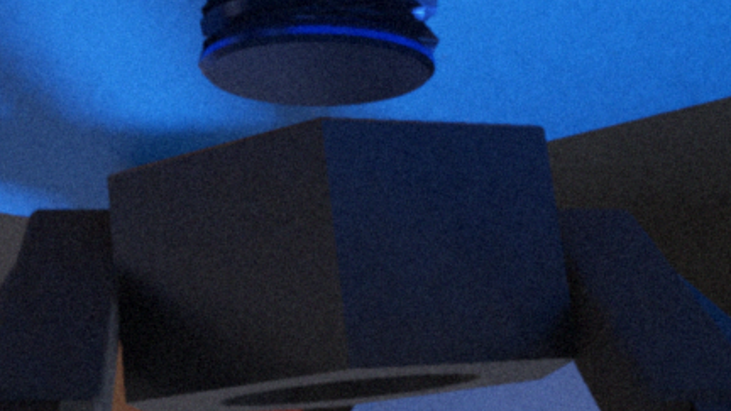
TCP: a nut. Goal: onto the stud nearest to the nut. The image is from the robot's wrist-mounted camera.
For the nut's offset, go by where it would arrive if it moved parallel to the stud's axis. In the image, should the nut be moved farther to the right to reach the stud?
No
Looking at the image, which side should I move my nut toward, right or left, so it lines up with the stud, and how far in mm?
Left, 1 mm
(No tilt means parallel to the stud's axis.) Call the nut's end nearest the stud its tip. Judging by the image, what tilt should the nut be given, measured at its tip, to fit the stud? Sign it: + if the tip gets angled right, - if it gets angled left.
7°
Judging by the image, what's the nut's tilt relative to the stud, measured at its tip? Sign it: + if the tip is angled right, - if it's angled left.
-7°
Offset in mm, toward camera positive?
1 mm
